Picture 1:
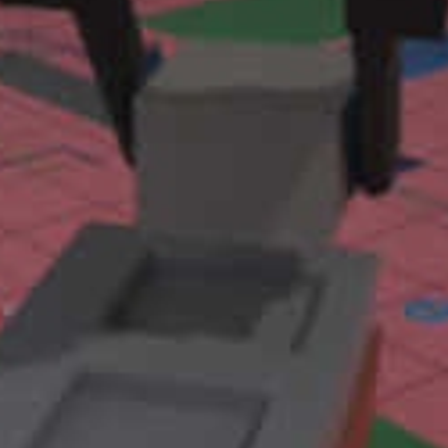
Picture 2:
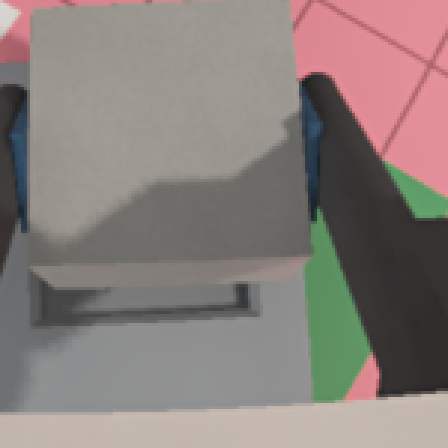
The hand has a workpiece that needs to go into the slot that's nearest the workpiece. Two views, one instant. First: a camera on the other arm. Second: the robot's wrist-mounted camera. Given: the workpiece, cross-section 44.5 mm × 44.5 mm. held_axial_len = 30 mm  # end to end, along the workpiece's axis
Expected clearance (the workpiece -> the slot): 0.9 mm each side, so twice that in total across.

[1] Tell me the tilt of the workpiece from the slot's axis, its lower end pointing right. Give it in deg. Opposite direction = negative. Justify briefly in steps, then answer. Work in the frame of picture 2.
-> Lower end at (167, 172)
30 mm back along its center line: (164, 126)
If it were straight, that would be at (165, 123)
The difference has a component of 0.3 px left
At about 6.18 px/mm, that's 0.3 / 6.18 = 0.0 mm
Its tail end leans asin(0.0 / 30) = 0° that way
Answer: 0
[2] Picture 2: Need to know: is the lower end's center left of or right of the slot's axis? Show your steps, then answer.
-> Lower end at (167, 172), slot at (140, 209)
Gap along the axis ≈ 22.7 mm
Pushed straight in, it lands at (168, 199)
Its miss has a component of 28.2 px right
Scale that way ≈ 4.5 px/mm
Offset = 28.2 / 4.5 = 6.3 mm
Answer: Right
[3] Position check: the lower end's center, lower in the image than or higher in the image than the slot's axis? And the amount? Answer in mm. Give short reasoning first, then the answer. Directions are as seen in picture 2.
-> Lower end at (167, 172), slot at (140, 209)
Gap along the axis ≈ 22.7 mm
Pushed straight in, it lands at (168, 199)
Its miss has a component of 9.6 px up in the image
Scale that way ≈ 4.38 px/mm
Offset = 9.6 / 4.38 = 2.2 mm
Answer: Higher, 2.2 mm
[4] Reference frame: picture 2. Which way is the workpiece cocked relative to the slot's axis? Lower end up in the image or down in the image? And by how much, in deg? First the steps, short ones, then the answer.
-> Lower end at (167, 172)
30 mm back along its center line: (164, 126)
If it were straight, that would be at (165, 123)
The difference has a component of 3.0 px down in the image
At about 5.85 px/mm, that's 3.0 / 5.85 = 0.5 mm
Its tail end leans asin(0.5 / 30) = 1° that way, so its lower end points up in the image
Answer: Up, 1°
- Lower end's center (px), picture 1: (251, 205)
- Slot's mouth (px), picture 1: (220, 295)
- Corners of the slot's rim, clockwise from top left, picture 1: (154, 248), (328, 267), (295, 348), (103, 324)
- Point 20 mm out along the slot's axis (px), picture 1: (223, 216)
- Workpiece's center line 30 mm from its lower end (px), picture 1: (257, 74)
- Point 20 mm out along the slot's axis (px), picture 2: (135, 186)
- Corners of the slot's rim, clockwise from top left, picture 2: (35, 116), (236, 105), (251, 307), (38, 317)
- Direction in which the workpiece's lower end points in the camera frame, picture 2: [0.03, 0.28, 0.96]
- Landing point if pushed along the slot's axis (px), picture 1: (246, 294)
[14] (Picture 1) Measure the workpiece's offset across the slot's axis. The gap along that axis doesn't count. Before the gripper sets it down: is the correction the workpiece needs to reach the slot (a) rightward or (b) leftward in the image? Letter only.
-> b
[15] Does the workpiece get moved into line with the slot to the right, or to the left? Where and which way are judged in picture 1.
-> left
